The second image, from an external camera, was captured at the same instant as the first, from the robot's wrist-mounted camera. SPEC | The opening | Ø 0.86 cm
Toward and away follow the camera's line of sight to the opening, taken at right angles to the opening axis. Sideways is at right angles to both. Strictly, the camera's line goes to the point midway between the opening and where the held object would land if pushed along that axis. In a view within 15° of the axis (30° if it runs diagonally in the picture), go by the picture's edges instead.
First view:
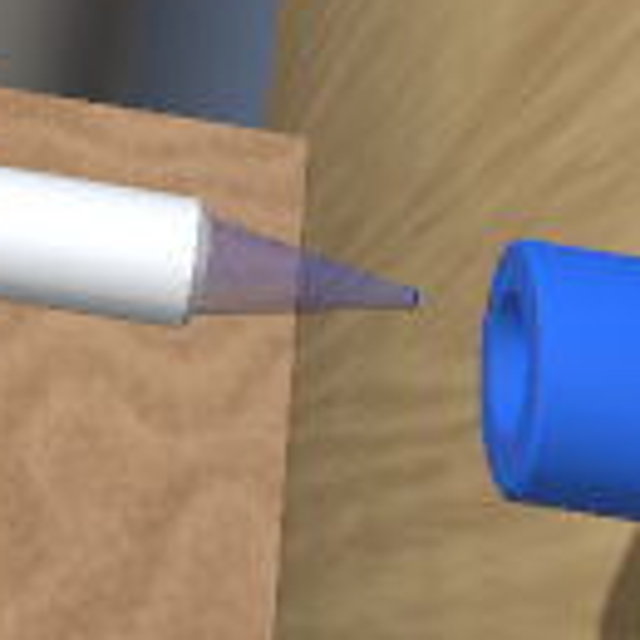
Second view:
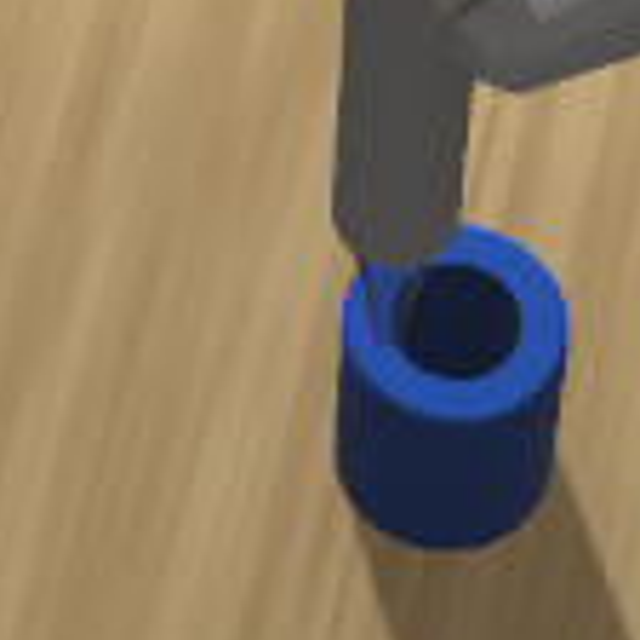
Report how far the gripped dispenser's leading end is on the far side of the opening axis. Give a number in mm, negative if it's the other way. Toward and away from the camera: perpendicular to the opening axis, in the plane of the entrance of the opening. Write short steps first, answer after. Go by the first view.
The first view: leading end at (415, 299), opening at (507, 363)
The second view: leading end at (384, 341), opening at (455, 321)
Let g be the gap along the axis, d the offset away from the first view's camera, and s the offset downward in the first view
s ≈ -2.9 mm
In the first view it looks 6.5 mm out along the axis: 0.96 g + 0.27 d = 6.5
In the second view it looks -1.8 mm out along the axis: 0.49 g - 0.84 d - 0.24 s = -1.8
Solving: g = 5.1 mm, d = 5.9 mm
Final answer: 5.9
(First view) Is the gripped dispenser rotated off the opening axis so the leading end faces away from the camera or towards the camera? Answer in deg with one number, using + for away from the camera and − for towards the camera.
0
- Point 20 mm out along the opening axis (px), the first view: (208, 315)
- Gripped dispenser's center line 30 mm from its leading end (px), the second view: (405, 90)
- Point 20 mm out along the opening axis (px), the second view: (472, 160)
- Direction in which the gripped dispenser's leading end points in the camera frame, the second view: [0.00, 0.65, 0.76]
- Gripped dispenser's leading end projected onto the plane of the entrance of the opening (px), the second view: (381, 380)
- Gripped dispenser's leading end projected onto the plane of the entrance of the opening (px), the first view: (487, 311)
